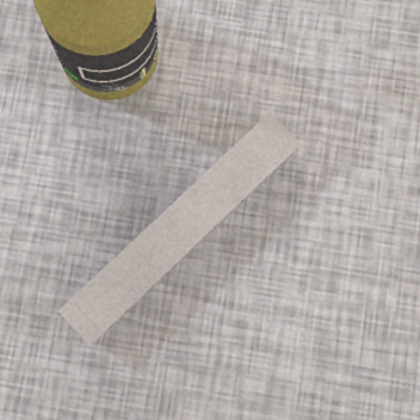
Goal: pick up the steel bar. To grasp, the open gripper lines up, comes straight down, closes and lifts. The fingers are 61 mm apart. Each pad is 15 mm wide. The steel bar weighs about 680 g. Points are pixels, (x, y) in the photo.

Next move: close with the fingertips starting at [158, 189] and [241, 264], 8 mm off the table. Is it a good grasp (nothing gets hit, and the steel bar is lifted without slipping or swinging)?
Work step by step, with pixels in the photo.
Way in: clear.
The fingers overlap it by 16 mm from their tips.
Width at the pads: 24 mm
Once gripped, the pads press on it head-on.
Weight: about 680 g
Center of mass: [181, 228], 8 mm horizontally from the middle of where it's gripped
The pads can hold that.
Answer: Yes
